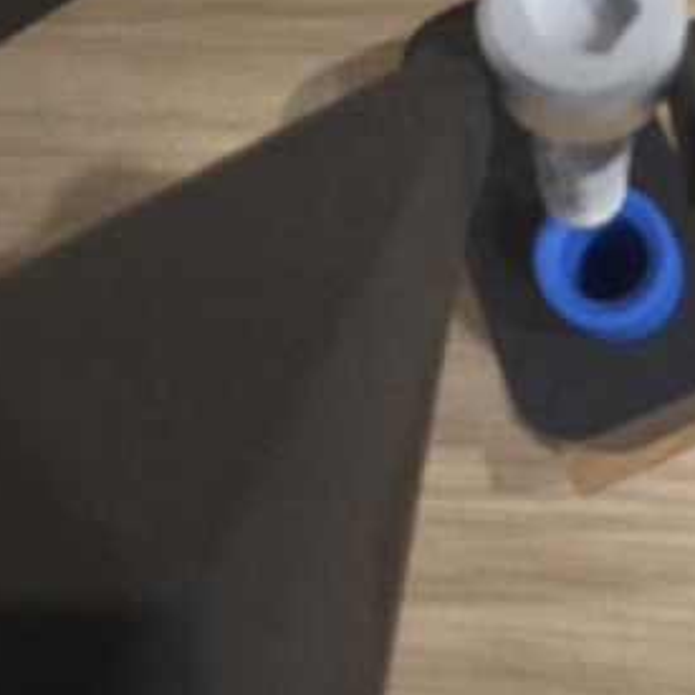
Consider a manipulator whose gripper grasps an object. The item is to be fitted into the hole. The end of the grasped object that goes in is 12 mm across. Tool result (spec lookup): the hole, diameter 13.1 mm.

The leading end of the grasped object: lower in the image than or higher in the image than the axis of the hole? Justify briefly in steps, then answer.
Tip at (582, 186), hole at (601, 253)
Gap along the axis ≈ 9.7 mm
Pushed straight in, it lands at (594, 203)
Its miss has a component of 50.1 px up in the image
Scale that way ≈ 6.94 px/mm
Offset = 50.1 / 6.94 = 7.2 mm
So: higher
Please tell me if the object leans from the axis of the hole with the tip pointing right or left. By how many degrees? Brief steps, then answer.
Tip at (582, 186)
50 mm back along its center line: (581, 49)
If it were straight, that would be at (490, 52)
The difference has a component of 90.1 px right
At about 10.06 px/mm, that's 90.1 / 10.06 = 9.0 mm
Its rear end leans asin(9.0 / 50) = 10° that way, so its tip points left
So: 10° left
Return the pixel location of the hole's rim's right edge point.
(647, 251)
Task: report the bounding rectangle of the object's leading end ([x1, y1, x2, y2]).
[541, 146, 624, 228]
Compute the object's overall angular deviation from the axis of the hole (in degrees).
10
